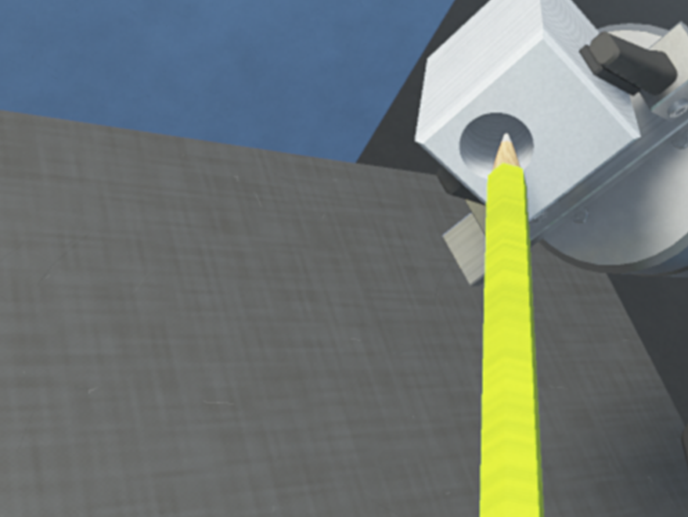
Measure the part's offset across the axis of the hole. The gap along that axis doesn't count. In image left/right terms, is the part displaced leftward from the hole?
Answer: No
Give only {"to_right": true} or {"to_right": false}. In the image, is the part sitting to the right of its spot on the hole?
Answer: {"to_right": true}
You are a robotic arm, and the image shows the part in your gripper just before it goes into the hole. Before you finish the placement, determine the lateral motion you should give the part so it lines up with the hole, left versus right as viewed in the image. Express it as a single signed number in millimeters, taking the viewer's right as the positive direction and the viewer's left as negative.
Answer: -2.1 mm
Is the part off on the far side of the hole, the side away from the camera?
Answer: No
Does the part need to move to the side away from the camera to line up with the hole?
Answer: Yes
